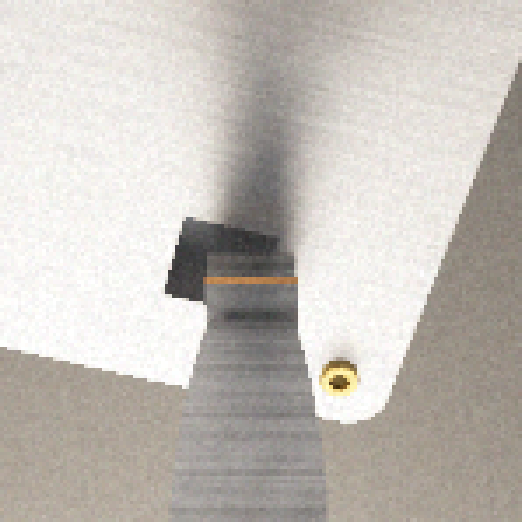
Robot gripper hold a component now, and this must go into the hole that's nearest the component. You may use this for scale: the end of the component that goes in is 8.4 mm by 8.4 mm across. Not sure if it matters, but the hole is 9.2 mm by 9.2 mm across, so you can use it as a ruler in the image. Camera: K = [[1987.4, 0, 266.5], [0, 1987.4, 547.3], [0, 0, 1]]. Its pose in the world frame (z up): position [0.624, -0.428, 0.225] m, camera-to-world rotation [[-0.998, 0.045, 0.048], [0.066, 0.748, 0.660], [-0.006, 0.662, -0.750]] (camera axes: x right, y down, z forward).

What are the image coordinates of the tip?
[251, 288]
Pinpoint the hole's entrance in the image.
[219, 266]
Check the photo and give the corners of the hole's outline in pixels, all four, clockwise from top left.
[184, 215], [278, 238], [253, 315], [161, 294]
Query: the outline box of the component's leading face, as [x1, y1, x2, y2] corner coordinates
[209, 253, 294, 322]
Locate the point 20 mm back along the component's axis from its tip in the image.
[250, 416]
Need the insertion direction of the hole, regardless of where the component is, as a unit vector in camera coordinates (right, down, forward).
[0.01, -0.66, 0.75]
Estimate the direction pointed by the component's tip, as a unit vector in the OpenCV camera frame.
[0.00, -0.66, 0.75]
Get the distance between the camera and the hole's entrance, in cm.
19.2 cm
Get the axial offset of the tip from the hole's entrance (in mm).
0.9
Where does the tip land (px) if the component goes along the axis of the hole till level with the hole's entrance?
[252, 283]
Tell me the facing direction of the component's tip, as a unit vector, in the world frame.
[0.01, 0.00, -1.00]
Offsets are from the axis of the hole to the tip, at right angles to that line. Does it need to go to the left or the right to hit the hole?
left
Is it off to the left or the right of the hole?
right
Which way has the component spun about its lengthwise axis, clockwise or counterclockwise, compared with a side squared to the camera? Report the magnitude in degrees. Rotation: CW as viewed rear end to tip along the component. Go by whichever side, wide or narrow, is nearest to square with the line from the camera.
0.8 degrees counterclockwise
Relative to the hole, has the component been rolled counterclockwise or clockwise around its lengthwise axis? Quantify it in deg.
15.2 degrees counterclockwise
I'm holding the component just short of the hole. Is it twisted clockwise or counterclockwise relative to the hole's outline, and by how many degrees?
Counterclockwise, 15.2 degrees.
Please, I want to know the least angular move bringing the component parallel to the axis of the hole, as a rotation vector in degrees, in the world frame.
[0, 0, 0]
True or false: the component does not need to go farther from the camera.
True
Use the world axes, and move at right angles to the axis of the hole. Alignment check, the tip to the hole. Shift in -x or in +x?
+x
